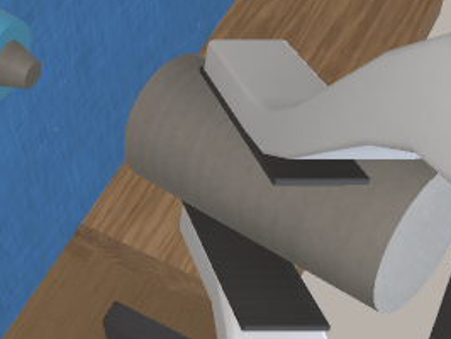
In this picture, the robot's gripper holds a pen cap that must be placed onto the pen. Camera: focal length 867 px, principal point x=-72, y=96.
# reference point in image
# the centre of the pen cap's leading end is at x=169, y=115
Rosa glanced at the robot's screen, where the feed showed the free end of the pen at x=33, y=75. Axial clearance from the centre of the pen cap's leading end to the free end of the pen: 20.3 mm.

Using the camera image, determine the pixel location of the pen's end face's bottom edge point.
x=26, y=89
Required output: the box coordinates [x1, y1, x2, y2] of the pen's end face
[24, 61, 41, 89]
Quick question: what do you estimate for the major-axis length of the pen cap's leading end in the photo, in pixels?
134 px
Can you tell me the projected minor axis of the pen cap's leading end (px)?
73 px
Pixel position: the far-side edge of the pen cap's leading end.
x=200, y=131
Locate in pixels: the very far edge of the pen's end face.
x=38, y=77
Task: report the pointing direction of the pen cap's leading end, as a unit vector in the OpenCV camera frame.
[-0.59, -0.37, 0.72]
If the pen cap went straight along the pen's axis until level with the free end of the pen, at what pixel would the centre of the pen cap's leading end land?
x=49, y=62
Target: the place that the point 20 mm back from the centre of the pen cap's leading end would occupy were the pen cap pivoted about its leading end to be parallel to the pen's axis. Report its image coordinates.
x=307, y=177
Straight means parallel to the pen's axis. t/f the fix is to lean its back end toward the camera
false
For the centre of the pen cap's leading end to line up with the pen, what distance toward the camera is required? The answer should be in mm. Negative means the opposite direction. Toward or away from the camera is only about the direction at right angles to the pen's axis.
3.8
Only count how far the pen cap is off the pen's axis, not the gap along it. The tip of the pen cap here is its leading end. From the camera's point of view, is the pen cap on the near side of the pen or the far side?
The far side.
